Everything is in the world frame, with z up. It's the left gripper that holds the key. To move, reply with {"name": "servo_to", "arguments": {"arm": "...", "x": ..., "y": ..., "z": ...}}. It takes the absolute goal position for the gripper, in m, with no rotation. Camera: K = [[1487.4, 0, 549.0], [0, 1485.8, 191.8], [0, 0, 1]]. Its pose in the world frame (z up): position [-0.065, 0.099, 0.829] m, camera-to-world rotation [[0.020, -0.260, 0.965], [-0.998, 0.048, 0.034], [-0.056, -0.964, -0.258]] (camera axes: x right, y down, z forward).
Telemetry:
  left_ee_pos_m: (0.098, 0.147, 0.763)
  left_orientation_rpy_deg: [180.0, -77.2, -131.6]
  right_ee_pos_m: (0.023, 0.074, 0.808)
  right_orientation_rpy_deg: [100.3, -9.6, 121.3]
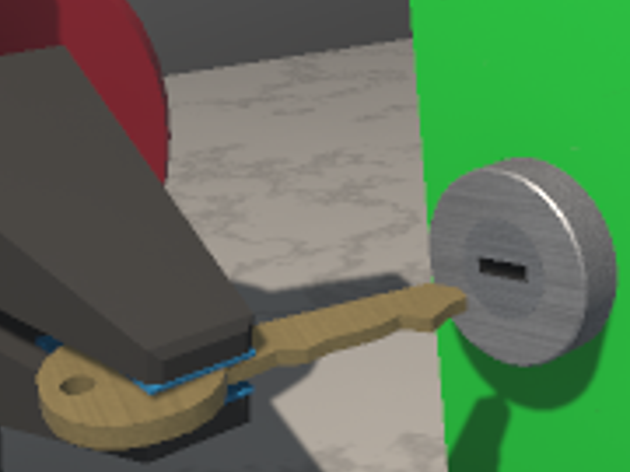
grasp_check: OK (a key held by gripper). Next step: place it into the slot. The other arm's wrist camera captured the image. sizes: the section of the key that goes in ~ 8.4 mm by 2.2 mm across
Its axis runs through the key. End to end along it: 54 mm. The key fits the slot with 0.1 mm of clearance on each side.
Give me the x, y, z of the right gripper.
(0.023, 0.074, 0.808)
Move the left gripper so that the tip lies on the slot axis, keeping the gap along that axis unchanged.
{"name": "servo_to", "arguments": {"arm": "left", "x": 0.098, "y": 0.147, "z": 0.765}}
